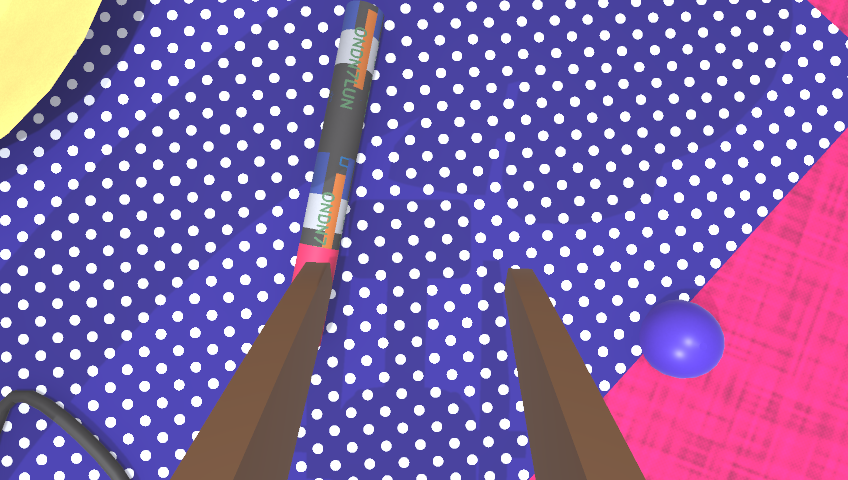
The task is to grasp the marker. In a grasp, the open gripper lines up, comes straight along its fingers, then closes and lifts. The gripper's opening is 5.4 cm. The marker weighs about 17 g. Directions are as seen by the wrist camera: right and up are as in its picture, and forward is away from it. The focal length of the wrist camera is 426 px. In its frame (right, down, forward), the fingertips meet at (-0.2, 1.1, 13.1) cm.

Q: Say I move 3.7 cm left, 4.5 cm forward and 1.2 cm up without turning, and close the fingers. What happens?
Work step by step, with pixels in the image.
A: Open fingertips: (264, 234) and (395, 238)
Their height above the table: 0.7 cm
Way in: clear.
The fingers overlap it by 1.4 cm from their tips.
Width at the pads: 1.6 cm
Once gripped, the pads press on it about 10° from head-on.
Weight: about 17 g
Center of mass: (333, 176)
The pads can hold that.
Answer: It's held firmly, and lifts cleanly.
